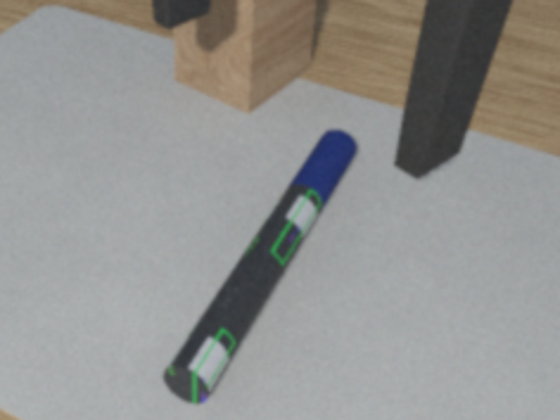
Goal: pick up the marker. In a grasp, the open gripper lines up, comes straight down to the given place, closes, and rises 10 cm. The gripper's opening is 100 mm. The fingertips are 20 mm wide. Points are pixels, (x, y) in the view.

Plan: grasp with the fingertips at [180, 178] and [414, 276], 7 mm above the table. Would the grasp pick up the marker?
Yes.
